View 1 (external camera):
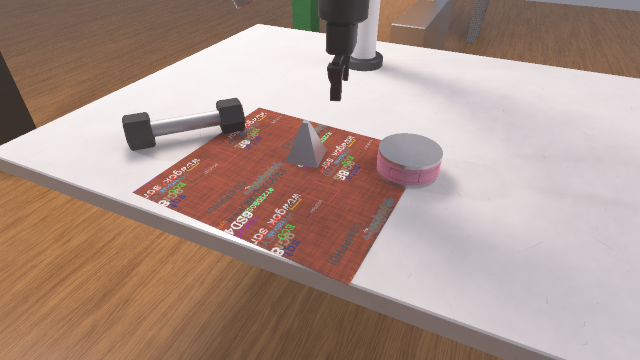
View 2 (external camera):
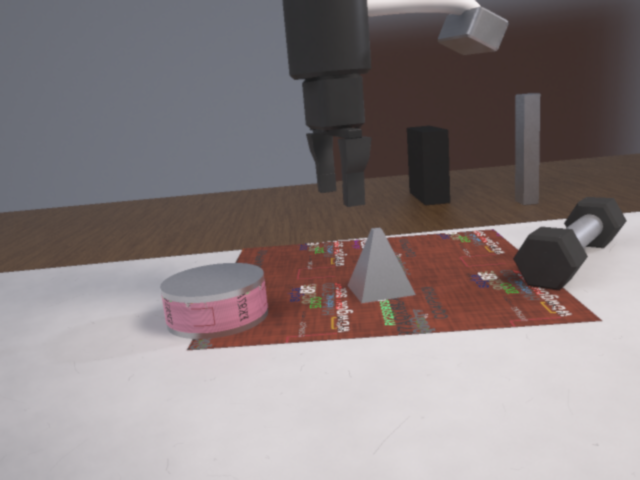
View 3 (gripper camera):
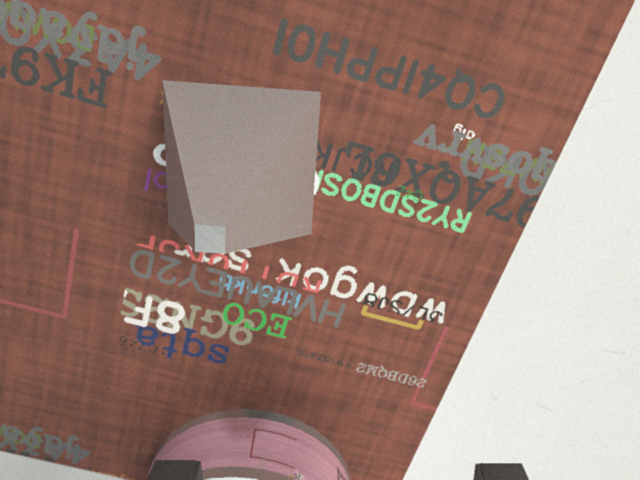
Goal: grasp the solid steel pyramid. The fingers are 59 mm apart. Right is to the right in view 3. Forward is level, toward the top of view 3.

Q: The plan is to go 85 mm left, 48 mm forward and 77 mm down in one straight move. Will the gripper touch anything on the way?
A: Yes
